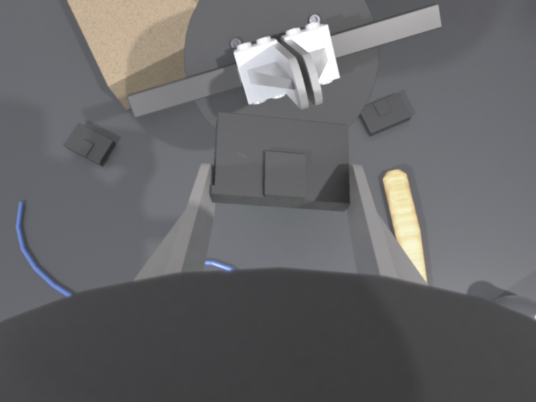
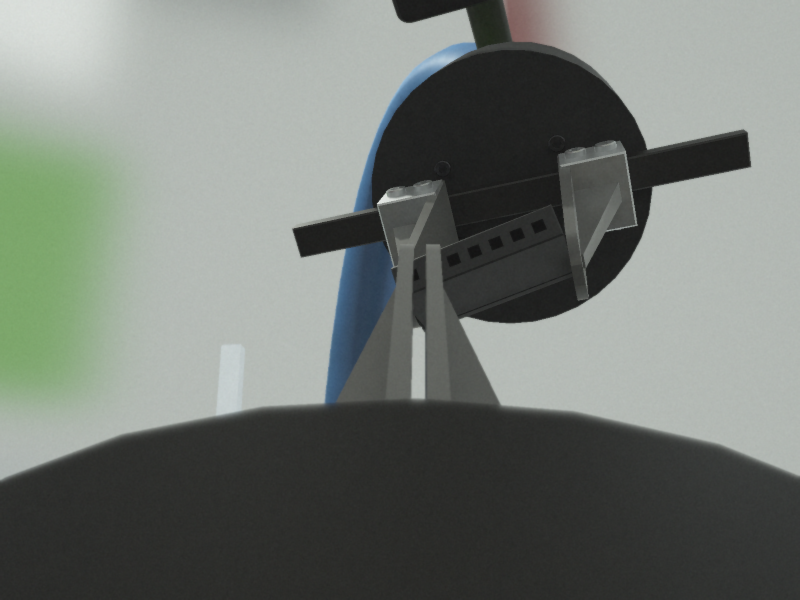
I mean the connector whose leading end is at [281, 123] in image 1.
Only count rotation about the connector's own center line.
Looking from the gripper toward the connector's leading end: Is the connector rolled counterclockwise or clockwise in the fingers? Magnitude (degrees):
clockwise, 12°
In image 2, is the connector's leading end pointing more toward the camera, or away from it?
toward
